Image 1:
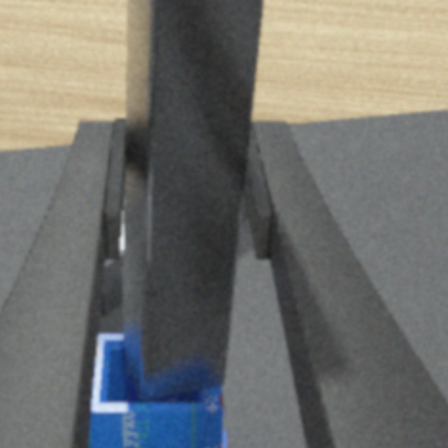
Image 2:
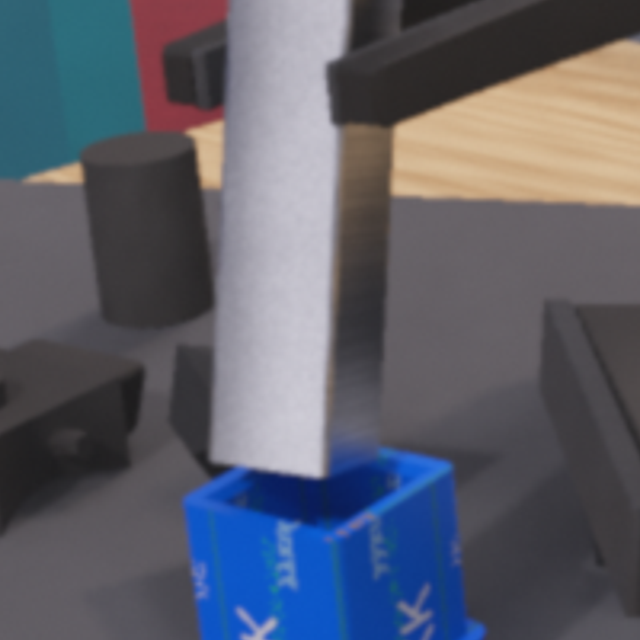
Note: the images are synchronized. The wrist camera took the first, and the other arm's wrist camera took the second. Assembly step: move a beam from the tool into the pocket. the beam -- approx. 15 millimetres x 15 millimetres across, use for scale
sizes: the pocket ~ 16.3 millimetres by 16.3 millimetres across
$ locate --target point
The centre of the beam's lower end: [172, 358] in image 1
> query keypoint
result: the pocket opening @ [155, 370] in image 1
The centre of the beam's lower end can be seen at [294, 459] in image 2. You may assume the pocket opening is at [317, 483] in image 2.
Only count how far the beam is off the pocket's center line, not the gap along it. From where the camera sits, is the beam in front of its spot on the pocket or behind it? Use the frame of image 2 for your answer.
behind

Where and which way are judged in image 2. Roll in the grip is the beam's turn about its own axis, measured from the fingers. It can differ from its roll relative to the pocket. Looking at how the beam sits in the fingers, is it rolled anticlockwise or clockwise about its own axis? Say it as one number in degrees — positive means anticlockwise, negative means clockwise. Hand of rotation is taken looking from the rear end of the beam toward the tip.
14
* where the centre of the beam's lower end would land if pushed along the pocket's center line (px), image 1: [172, 369]

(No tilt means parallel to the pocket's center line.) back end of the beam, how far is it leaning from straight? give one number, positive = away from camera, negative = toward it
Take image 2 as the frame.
+13°
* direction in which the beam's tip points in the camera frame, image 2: [-0.04, 0.99, 0.10]
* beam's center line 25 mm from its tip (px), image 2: [304, 240]

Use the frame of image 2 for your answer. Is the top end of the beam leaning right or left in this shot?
Right.
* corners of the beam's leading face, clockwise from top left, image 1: [121, 332], [202, 319], [226, 385], [139, 400]
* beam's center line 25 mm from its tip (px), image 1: [178, 254]
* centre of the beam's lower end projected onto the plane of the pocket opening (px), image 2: [296, 478]

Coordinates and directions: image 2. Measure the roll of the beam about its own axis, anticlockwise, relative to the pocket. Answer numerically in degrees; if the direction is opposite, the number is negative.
14

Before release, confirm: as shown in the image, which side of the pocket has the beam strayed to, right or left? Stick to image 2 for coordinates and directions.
Left
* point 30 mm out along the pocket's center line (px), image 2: [290, 232]
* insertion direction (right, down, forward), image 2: [0.12, 0.94, 0.31]
